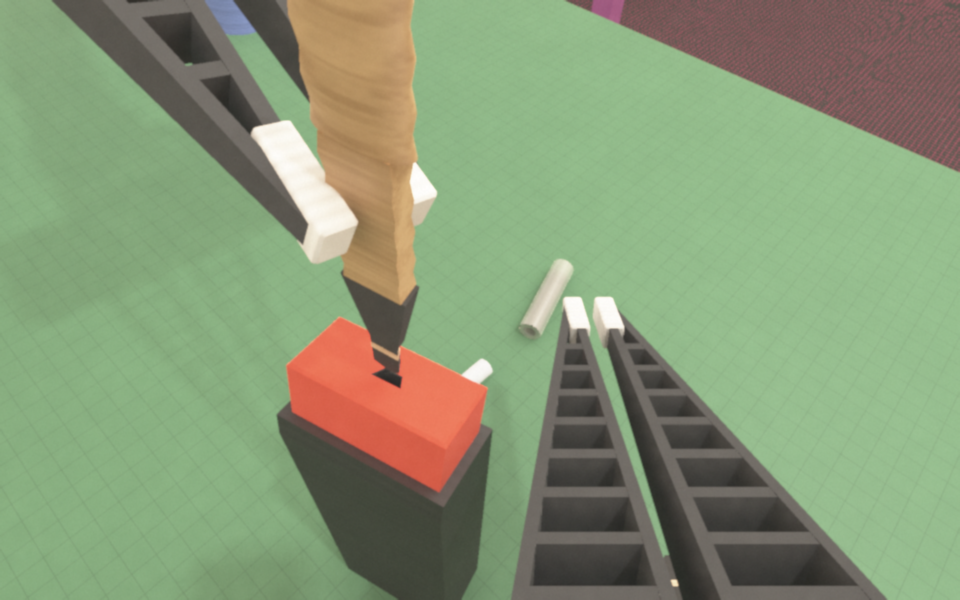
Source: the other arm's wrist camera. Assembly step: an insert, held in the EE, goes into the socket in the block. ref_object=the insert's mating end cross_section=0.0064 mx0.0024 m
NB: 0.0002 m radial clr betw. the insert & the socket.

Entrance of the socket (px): x=389, y=376
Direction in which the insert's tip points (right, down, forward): [-0.08, 0.52, 0.85]
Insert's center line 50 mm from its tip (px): x=373, y=222
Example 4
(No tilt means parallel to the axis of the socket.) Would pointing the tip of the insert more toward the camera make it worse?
No
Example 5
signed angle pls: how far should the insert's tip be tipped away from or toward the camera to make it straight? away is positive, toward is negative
-17°
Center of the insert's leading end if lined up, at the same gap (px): x=390, y=368
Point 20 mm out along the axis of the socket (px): x=392, y=309
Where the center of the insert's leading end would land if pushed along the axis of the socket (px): x=390, y=376
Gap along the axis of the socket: 2.8 mm
